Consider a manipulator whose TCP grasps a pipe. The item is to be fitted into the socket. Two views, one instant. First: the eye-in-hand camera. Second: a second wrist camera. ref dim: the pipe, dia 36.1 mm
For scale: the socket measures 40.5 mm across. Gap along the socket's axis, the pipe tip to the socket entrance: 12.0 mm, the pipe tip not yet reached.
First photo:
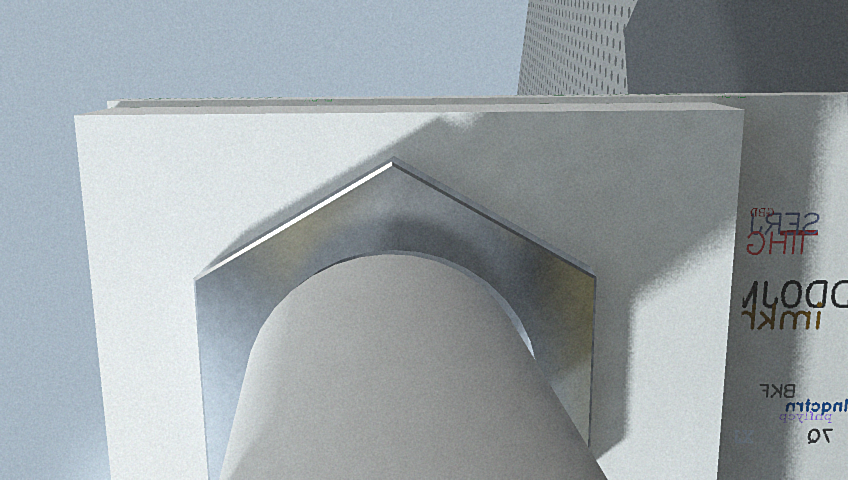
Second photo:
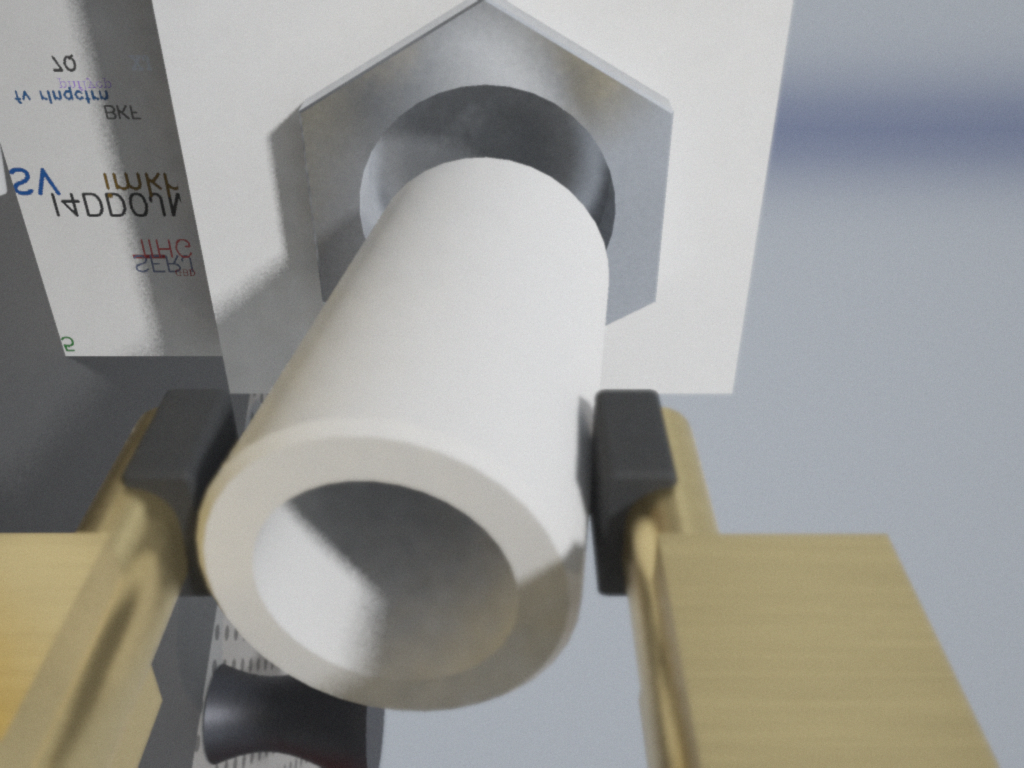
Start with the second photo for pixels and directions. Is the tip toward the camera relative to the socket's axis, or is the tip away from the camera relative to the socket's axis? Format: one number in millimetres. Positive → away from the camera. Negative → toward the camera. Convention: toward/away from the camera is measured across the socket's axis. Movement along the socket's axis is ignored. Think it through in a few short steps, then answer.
The second photo: tip at [488, 274], socket at [487, 213]
The first photo: tip at [388, 390], socket at [395, 387]
Let g be the gap along the axis, d the offset away from the second photo's camera, and s the offset to the right in the second photo
s ≈ 0.6 mm
In the second photo it looks 9.0 mm out along the axis: 0.4 g + 0.92 d = 9.0
In the first photo it looks 0.5 mm out along the axis: 0.39 g - 0.92 d + 0.07 s = 0.5
Solving: g = 12.0 mm, d = 4.6 mm
Final answer: 4.6
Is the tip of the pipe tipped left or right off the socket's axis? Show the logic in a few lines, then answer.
Tip at [488, 274]
50 mm back along its center line: [420, 477]
If it were straight, that would be at [478, 488]
The difference has a component of 58.2 px left
At about 9.43 px/mm, that's 58.2 / 9.43 = 6.2 mm
Its back end leans asin(6.2 / 50) = 7° that way, so its tip points right
Final answer: Right
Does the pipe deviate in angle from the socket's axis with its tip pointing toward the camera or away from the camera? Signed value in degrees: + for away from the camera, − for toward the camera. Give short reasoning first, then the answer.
If it were straight, the pipe would be seen about 27° from end-on
It's seen about 27° from end-on
Its back end leans 27 - 27 = 0°
Final answer: 0
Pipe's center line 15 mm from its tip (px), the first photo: [397, 447]
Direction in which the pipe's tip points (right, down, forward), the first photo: [-0.11, -0.25, 0.96]
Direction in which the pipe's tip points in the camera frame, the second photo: [0.12, -0.53, 0.84]
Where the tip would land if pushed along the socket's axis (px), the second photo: [489, 240]
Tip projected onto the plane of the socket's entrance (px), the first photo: [393, 356]
